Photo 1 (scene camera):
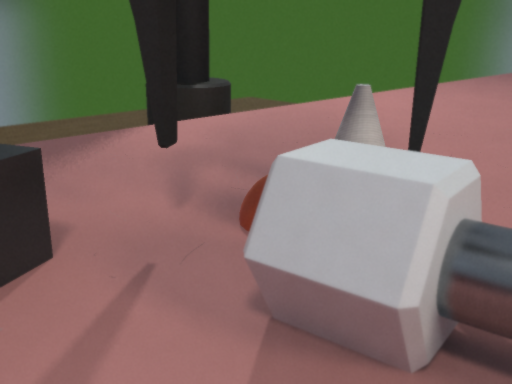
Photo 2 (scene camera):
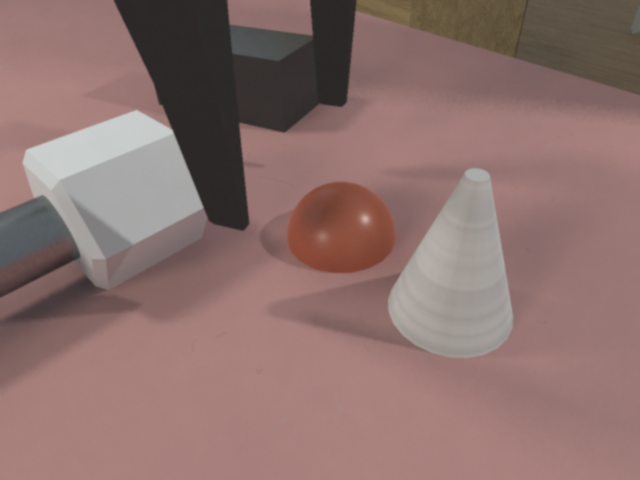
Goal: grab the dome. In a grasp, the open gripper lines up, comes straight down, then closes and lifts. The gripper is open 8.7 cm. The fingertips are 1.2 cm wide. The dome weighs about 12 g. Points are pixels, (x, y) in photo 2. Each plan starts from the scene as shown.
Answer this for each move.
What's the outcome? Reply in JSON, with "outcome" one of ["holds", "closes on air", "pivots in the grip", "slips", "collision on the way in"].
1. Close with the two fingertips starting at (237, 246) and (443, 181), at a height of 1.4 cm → {"outcome": "slips"}
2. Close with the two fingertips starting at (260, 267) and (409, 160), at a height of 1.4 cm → {"outcome": "slips"}
